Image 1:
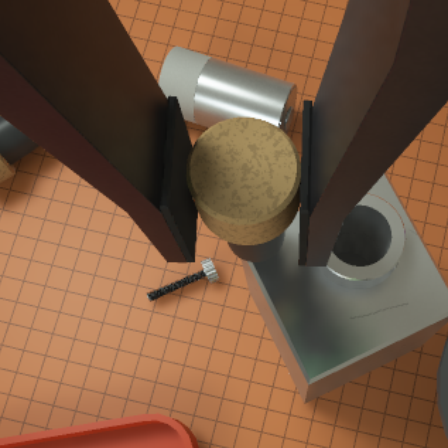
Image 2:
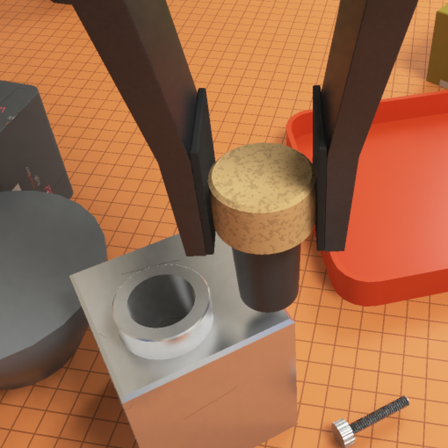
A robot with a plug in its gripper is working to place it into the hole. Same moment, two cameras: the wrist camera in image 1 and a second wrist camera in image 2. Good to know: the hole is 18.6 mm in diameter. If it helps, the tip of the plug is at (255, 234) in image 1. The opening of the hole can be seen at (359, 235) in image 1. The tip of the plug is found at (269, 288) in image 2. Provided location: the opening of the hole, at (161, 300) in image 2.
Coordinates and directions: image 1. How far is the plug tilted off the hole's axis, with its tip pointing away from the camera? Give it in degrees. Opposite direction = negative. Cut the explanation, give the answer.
+1
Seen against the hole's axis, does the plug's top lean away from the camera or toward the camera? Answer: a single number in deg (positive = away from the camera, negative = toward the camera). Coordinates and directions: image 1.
-1
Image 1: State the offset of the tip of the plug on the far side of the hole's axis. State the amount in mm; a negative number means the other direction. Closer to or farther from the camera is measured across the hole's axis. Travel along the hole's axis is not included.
-2.4
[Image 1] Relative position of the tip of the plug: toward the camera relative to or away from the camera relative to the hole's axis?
Toward
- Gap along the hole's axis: 1.8 mm
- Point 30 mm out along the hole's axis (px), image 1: (372, 190)
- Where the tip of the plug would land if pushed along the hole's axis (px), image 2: (269, 292)
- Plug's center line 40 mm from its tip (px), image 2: (262, 178)
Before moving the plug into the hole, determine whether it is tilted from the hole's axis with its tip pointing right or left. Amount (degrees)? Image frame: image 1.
0°
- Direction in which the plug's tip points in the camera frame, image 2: [0.00, 0.72, 0.69]
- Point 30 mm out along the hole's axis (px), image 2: (141, 223)
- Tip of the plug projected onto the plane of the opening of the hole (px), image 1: (255, 236)
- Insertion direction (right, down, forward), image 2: [0.00, 0.71, 0.70]
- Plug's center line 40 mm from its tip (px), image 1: (243, 171)
